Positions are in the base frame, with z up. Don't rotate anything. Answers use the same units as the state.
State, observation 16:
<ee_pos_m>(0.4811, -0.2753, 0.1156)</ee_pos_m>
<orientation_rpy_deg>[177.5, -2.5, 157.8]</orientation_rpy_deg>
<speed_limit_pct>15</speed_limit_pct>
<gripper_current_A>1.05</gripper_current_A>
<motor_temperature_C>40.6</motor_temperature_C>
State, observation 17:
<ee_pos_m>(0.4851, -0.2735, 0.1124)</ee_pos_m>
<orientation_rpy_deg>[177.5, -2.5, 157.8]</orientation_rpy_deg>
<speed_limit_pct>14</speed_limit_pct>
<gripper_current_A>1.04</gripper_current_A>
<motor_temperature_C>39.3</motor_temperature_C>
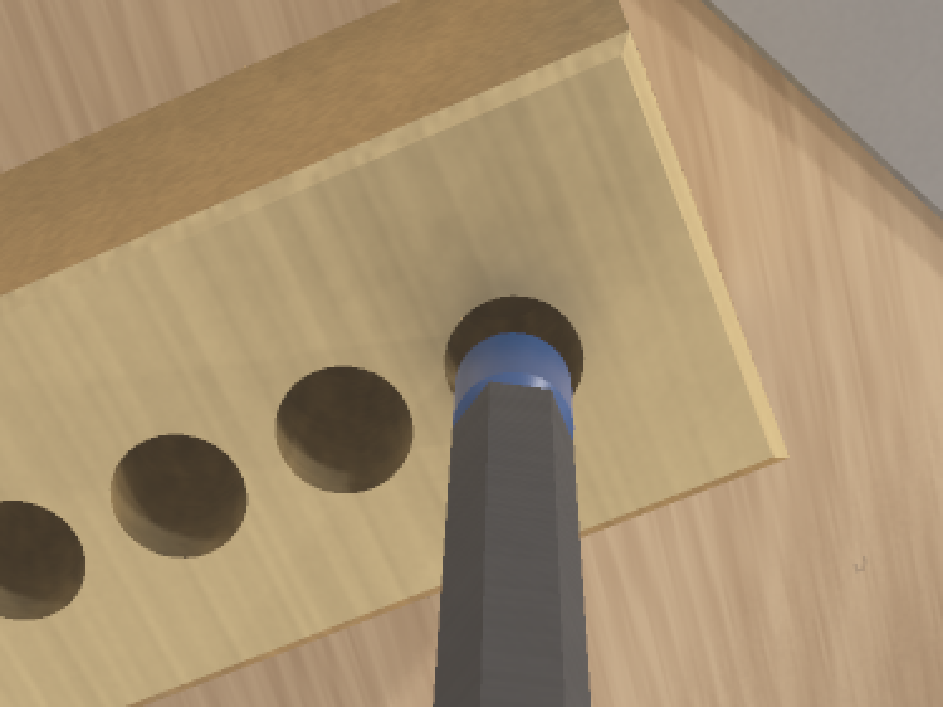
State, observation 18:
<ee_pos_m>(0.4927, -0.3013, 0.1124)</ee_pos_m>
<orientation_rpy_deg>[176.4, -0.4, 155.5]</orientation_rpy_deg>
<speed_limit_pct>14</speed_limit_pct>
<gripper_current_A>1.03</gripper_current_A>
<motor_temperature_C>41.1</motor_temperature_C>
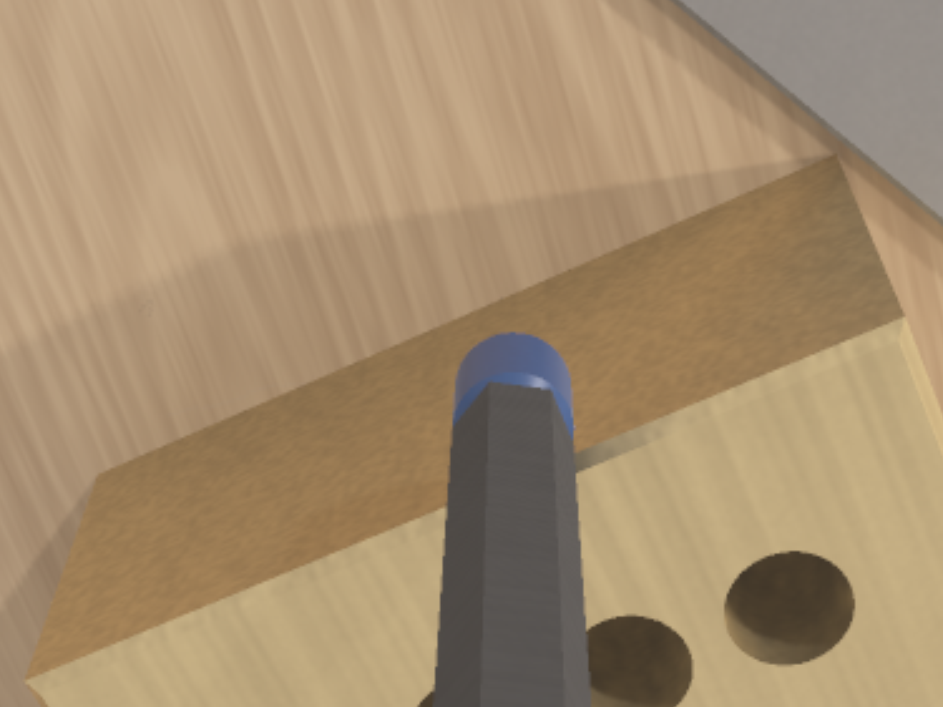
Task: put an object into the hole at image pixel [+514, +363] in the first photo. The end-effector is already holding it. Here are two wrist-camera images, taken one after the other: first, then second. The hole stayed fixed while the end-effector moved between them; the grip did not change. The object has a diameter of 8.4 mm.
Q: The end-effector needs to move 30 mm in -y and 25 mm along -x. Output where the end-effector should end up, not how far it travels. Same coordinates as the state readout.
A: (0.4677, -0.3313, 0.1124)
